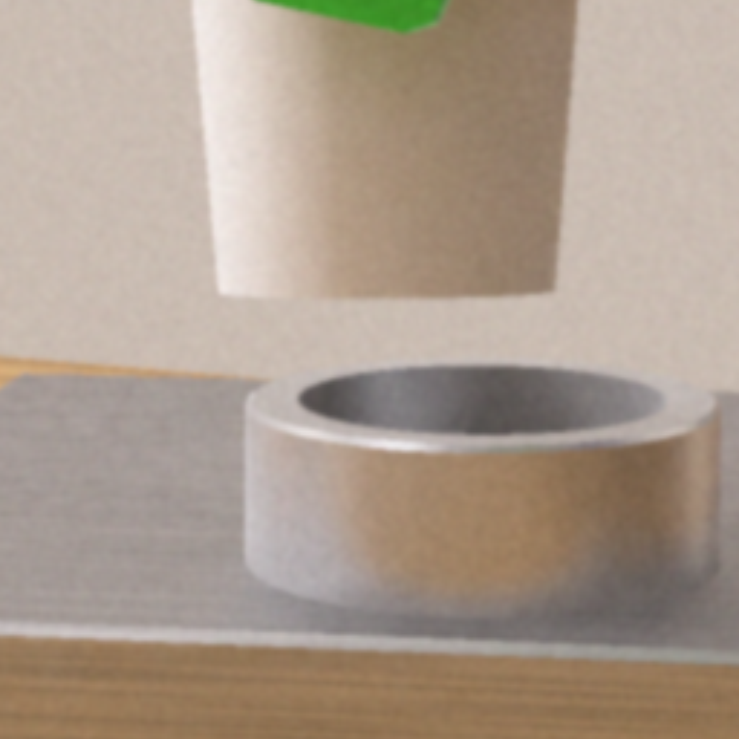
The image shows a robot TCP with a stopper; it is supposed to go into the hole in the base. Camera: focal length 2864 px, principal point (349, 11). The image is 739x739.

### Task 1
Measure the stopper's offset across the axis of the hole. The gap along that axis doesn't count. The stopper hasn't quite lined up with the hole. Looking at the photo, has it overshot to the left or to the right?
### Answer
It has overshot to the left.
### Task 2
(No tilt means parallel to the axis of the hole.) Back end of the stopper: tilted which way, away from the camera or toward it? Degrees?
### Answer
Away from the camera, 6°
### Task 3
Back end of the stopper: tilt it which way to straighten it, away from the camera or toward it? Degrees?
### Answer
Toward the camera, 6°
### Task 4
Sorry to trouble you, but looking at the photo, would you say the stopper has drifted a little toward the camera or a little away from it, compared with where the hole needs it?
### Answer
toward
